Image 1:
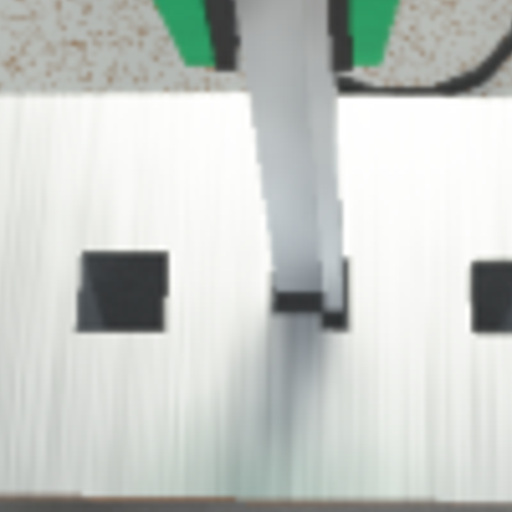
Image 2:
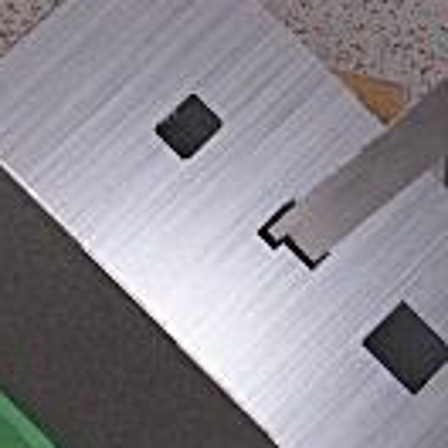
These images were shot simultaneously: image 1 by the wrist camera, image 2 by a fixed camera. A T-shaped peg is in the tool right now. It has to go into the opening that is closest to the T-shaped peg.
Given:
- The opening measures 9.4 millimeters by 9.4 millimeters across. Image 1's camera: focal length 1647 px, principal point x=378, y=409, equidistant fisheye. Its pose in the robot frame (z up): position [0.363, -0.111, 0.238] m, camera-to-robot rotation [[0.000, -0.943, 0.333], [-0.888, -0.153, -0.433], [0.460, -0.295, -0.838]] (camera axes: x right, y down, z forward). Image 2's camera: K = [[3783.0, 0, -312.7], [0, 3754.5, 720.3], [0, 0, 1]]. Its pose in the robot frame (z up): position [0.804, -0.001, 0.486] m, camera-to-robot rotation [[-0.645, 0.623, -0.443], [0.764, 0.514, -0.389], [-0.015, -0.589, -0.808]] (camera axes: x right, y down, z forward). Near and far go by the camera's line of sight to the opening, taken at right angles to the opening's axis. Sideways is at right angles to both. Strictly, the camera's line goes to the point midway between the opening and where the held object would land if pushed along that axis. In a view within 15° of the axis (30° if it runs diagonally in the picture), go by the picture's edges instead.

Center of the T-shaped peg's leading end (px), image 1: x=310, y=278
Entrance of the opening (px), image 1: x=310, y=293
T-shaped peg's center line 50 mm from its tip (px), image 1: x=290, y=70
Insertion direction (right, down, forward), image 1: [-0.04, 0.33, 0.94]
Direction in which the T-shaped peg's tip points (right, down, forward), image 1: [0.00, 0.33, 0.94]
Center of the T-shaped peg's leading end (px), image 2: x=302, y=234
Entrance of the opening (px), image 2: x=298, y=237
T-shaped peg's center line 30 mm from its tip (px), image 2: x=403, y=150
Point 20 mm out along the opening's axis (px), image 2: x=360, y=178
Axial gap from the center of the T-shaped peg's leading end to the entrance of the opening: 2.4 mm
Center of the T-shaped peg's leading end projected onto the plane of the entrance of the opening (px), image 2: x=295, y=241
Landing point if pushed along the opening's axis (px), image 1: x=309, y=286
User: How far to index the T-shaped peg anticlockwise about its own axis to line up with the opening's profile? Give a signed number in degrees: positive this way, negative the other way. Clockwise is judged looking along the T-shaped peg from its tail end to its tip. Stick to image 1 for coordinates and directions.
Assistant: 0.0
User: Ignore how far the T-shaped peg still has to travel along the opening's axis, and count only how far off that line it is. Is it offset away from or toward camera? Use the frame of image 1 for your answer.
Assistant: Away
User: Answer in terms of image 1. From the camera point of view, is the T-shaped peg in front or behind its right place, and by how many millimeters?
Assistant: Behind, 1.0 mm
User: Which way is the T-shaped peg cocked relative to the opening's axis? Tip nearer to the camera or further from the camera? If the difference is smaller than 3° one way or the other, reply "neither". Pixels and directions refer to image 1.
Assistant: neither
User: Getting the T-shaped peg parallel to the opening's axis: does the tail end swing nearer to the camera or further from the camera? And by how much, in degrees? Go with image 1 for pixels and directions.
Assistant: Further, 0.1°
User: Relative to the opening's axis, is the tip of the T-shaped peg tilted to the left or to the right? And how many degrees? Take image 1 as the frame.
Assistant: Right, 2.4°
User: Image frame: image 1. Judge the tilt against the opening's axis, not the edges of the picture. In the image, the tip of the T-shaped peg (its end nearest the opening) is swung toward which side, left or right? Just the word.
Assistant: right
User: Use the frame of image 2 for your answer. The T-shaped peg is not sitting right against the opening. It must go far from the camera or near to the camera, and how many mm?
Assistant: Far from the camera, by 1.0 mm.
